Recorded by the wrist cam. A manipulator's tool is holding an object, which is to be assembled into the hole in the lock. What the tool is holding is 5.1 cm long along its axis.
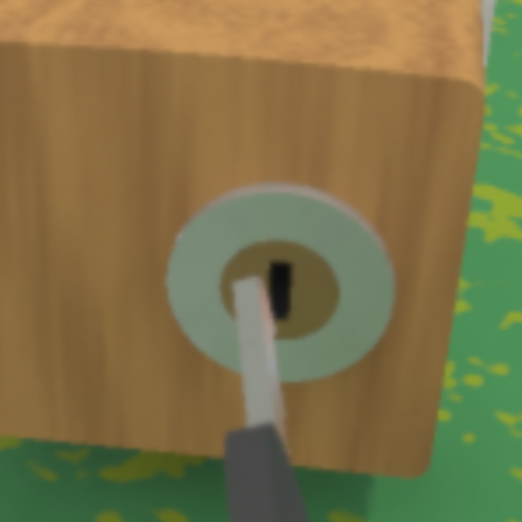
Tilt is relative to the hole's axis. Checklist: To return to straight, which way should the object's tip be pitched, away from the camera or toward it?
The tip should be pitched 3° away from the camera.
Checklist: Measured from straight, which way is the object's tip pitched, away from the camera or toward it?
The tip is pitched 3° toward the camera.
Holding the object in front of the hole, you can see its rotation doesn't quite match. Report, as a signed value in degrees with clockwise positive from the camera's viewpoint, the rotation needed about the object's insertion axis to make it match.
+17 degrees
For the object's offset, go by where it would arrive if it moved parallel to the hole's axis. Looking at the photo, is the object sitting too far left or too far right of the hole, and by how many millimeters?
Too far left, 3 mm
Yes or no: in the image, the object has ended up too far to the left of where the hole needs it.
Yes
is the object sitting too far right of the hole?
no
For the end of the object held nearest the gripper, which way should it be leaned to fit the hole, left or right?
left
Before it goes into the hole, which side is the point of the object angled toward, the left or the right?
It's angled toward the left.
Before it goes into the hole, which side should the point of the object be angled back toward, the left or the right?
It should be angled back toward the right.
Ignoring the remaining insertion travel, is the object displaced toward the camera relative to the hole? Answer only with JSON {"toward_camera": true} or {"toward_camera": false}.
{"toward_camera": true}
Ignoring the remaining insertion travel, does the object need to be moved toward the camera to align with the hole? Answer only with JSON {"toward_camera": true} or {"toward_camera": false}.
{"toward_camera": false}
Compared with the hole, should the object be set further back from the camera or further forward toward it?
Further back
